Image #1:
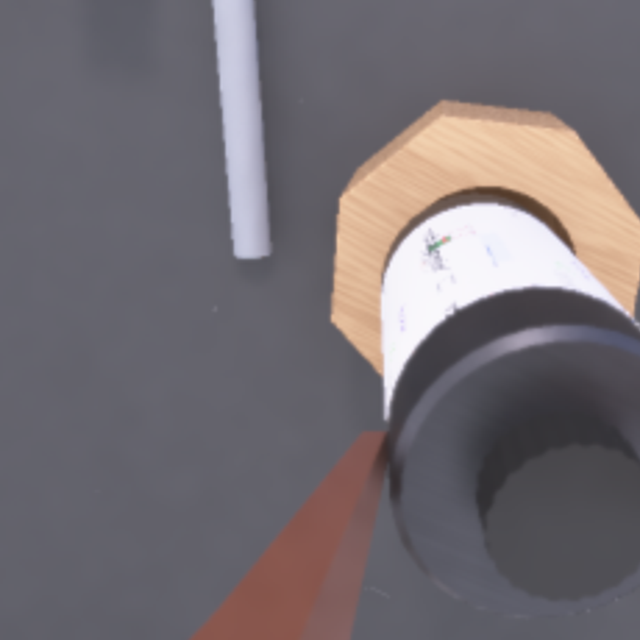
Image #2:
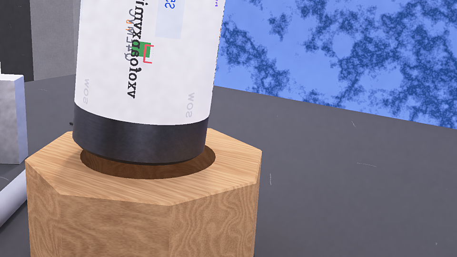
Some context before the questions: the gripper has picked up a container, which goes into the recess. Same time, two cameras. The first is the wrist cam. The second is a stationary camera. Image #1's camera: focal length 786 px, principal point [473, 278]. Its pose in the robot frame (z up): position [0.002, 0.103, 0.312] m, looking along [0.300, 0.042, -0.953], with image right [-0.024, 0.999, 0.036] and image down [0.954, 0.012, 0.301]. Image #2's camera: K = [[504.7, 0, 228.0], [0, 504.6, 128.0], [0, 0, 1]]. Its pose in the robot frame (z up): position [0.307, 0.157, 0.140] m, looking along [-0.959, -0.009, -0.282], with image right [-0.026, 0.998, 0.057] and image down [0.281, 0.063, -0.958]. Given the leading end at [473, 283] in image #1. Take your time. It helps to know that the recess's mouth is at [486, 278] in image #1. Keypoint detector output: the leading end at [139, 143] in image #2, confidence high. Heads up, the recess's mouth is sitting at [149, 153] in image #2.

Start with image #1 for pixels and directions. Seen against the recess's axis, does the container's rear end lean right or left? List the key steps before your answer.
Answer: Leading end at [473, 283]
50 mm back along its center line: [496, 338]
If it were straight, that would be at [479, 339]
The difference has a component of 16.3 px right
At about 3.68 px/mm, that's 16.3 / 3.68 = 4.4 mm
Its rear end leans asin(4.4 / 50) = 5° that way, so its leading end points left
So: Right
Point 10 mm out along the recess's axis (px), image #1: [487, 287]
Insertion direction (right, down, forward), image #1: [-0.04, -0.30, 0.95]
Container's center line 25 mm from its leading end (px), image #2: [144, 91]
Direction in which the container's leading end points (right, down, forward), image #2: [-0.15, 0.95, 0.27]
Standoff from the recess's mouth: 5.2 mm
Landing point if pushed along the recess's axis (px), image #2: [139, 153]
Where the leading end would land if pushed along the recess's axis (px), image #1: [472, 278]
